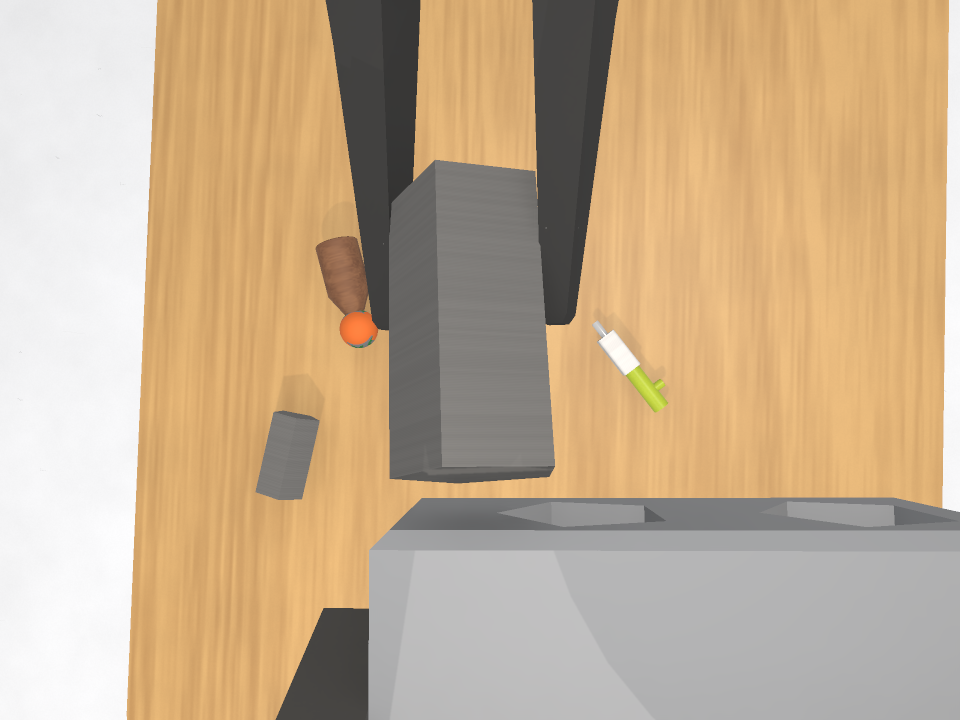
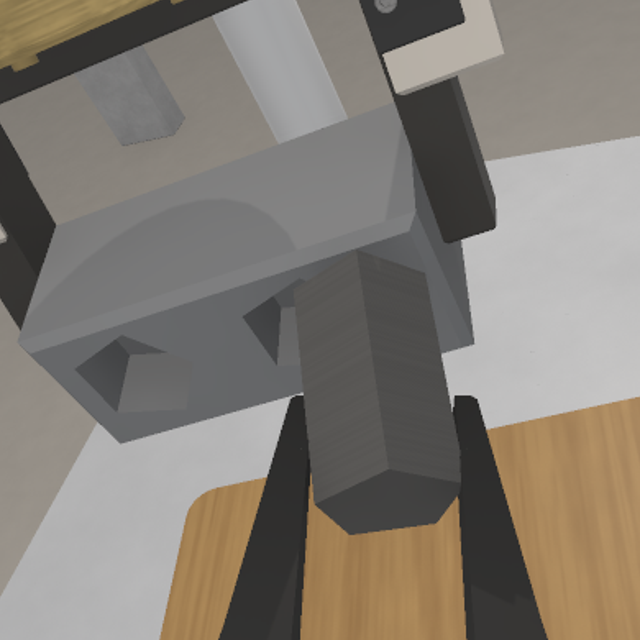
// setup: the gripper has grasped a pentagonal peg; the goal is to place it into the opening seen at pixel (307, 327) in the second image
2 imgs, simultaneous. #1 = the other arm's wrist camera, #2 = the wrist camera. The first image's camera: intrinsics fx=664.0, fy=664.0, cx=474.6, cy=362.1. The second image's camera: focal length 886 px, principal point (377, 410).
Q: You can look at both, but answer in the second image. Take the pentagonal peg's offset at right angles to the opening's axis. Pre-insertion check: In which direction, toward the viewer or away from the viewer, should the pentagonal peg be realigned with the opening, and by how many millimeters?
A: Away from the viewer, 15.7 mm
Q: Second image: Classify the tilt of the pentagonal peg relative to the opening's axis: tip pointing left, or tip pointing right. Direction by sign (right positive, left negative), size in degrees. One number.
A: -6
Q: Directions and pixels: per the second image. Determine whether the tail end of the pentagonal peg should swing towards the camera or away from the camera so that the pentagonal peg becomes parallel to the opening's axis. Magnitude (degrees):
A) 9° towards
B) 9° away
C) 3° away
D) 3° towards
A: A
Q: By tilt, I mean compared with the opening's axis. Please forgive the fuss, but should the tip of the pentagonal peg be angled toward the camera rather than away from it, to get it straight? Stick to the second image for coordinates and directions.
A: No
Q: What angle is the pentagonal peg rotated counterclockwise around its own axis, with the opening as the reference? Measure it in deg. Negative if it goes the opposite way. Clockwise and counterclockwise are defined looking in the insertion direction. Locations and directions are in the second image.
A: 0
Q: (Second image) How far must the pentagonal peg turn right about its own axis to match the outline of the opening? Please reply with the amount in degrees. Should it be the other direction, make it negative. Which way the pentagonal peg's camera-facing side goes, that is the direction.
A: 0
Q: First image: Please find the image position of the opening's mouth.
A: (583, 512)
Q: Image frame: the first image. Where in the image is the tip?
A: (478, 475)
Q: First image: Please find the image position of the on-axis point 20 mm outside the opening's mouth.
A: (580, 384)
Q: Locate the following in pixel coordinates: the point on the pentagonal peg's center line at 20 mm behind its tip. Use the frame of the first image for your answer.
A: (473, 341)
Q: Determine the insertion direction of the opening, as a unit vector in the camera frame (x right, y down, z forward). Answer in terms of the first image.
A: [0.01, 1.00, -0.08]
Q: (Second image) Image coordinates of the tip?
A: (360, 294)
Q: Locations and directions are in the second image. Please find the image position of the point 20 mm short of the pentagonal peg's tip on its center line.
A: (373, 383)
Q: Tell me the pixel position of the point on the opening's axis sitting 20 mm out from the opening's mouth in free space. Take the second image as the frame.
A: (304, 401)
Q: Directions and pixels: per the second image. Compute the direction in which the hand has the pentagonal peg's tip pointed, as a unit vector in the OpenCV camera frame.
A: [-0.12, -0.85, 0.51]
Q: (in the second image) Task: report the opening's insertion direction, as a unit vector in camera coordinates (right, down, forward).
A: [-0.02, -0.77, 0.64]
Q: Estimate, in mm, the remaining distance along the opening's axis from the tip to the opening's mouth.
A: 6.8 mm
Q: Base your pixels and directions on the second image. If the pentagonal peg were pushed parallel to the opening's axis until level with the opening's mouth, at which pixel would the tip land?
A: (360, 270)
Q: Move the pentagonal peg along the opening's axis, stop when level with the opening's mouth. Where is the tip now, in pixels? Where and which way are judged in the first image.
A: (479, 523)
